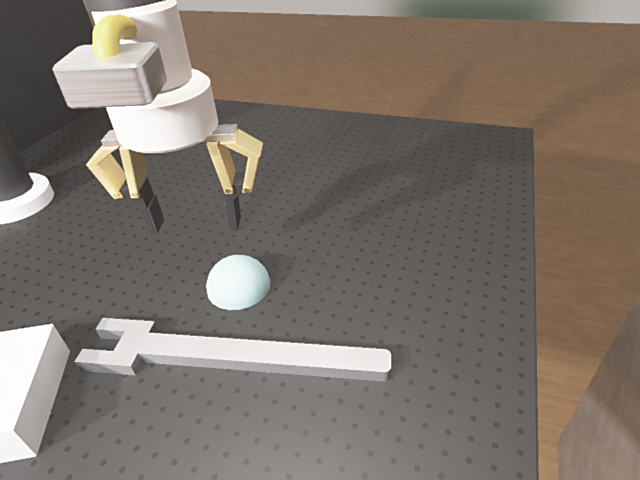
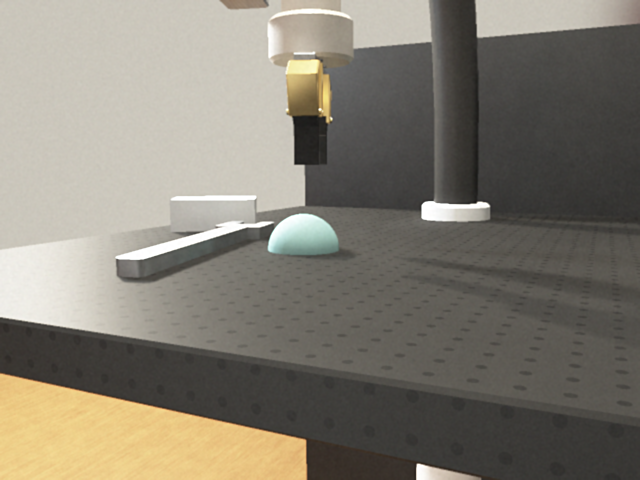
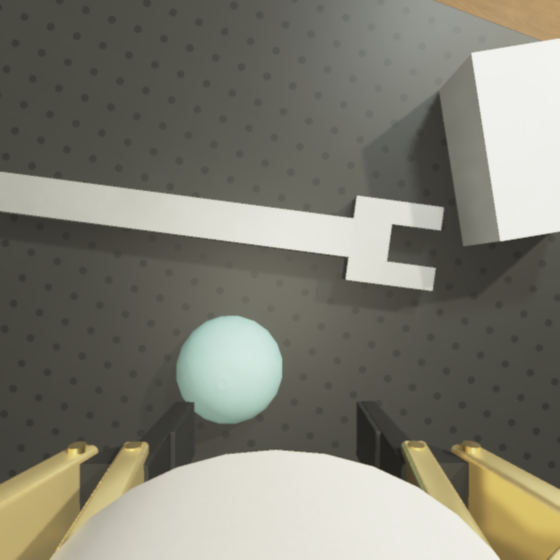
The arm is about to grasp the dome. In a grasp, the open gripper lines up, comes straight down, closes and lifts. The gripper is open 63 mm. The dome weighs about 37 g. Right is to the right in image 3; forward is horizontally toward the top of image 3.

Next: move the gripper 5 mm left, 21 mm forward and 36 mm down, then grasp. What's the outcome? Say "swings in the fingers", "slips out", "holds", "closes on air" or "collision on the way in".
closes on air
